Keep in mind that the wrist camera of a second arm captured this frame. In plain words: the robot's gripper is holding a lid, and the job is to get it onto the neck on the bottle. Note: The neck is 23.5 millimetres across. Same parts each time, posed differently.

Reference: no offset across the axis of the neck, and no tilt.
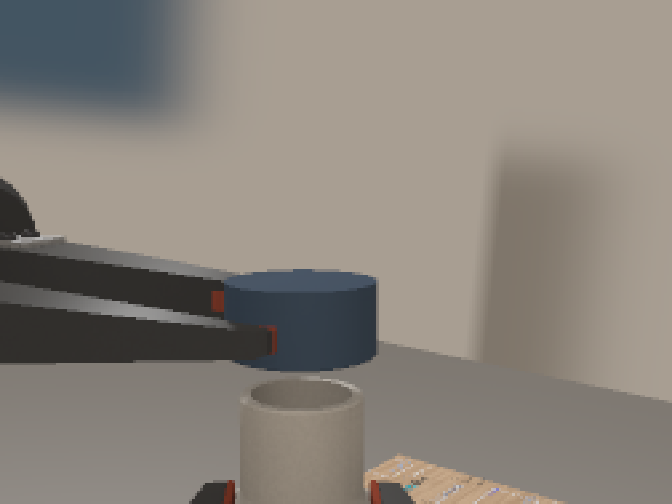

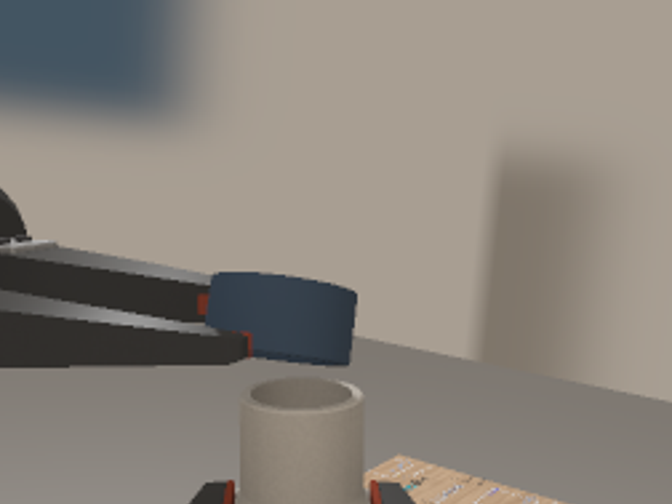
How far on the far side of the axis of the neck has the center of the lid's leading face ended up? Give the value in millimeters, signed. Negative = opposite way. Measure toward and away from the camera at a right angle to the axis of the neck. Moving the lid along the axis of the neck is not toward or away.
2.4
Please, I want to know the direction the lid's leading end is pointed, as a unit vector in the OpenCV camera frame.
[-0.13, 0.98, -0.17]

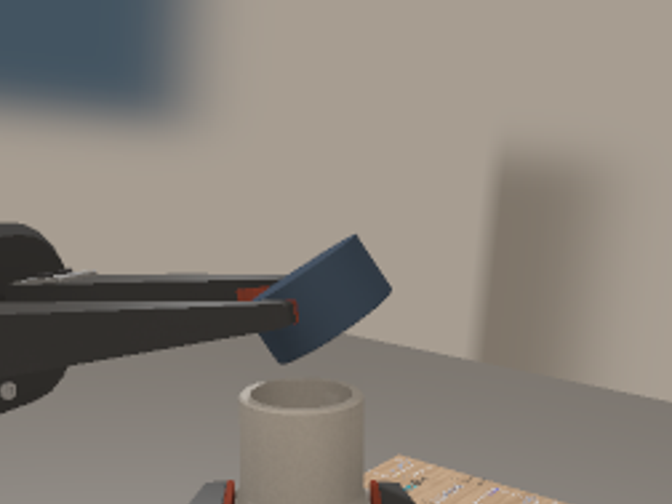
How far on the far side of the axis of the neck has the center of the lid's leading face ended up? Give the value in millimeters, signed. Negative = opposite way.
17.6
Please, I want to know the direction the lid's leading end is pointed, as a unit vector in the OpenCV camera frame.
[0.55, 0.83, 0.04]
